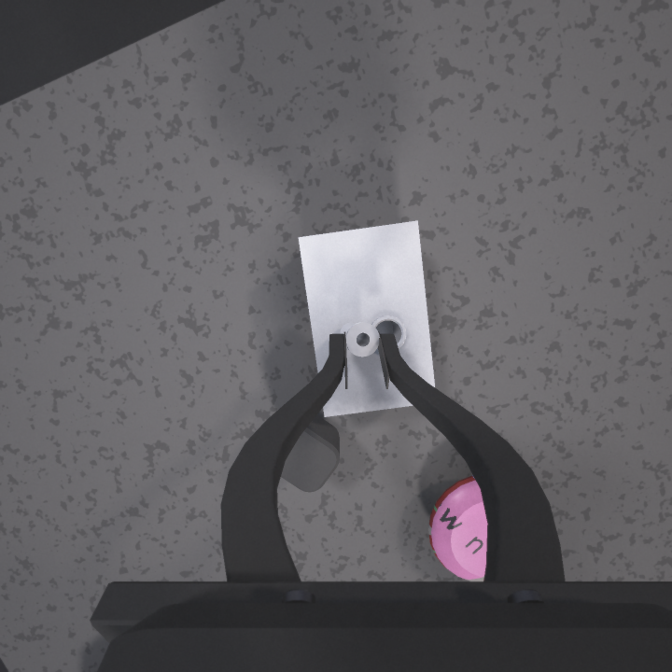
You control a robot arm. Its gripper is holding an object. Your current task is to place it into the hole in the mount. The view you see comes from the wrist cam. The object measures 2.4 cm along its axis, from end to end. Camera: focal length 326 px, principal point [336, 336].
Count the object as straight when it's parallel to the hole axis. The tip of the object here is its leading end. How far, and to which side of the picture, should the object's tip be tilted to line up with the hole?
10.1° to the right
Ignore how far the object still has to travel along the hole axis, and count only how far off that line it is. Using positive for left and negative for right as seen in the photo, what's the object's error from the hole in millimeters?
+19 mm
